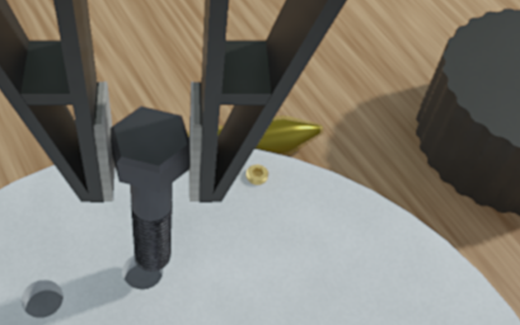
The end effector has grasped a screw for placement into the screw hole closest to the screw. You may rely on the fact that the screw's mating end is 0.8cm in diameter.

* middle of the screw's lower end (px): (152, 255)
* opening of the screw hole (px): (142, 271)
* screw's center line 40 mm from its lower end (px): (150, 137)
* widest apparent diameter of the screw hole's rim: 41 px
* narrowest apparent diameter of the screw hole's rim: 36 px
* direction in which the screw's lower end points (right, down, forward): [-0.01, 0.58, 0.81]
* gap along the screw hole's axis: 6.6 mm
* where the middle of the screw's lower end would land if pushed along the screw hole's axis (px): (153, 270)
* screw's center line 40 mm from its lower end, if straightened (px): (146, 138)
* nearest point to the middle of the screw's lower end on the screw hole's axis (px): (141, 256)
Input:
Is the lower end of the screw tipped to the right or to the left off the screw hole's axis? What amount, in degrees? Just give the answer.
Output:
left, 1 degree
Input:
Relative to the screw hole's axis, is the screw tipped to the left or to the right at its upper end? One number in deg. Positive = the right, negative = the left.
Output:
1
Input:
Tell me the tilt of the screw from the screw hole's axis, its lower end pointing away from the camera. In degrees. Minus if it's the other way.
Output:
0
